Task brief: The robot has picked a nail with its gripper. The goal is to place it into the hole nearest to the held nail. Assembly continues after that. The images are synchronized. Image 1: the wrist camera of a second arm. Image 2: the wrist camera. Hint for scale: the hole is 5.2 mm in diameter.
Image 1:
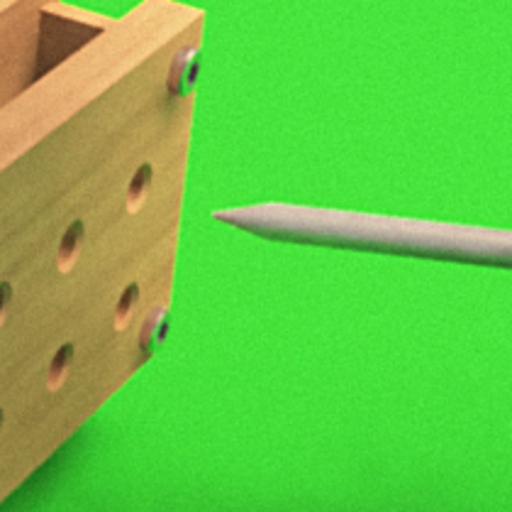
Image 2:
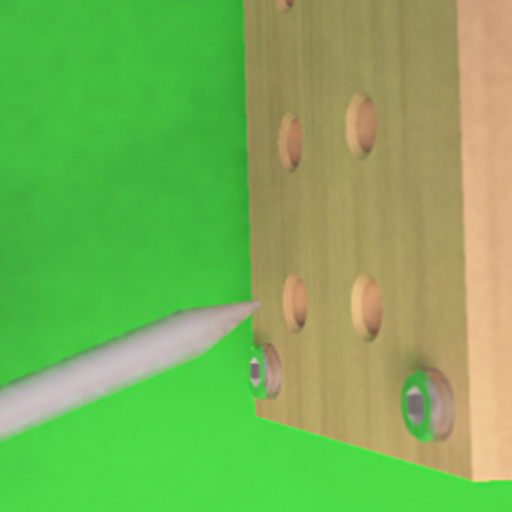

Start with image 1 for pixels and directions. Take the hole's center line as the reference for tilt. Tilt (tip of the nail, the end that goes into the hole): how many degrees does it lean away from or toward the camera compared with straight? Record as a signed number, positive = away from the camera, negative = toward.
-18°
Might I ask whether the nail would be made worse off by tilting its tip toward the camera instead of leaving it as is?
Yes
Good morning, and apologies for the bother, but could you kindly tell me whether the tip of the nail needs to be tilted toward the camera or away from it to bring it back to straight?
Away
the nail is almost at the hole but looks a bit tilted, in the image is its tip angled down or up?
its tip is angled down.
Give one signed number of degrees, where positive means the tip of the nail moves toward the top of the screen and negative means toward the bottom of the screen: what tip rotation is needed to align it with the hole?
12
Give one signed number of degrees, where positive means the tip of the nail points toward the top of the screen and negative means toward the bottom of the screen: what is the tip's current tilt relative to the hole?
-12
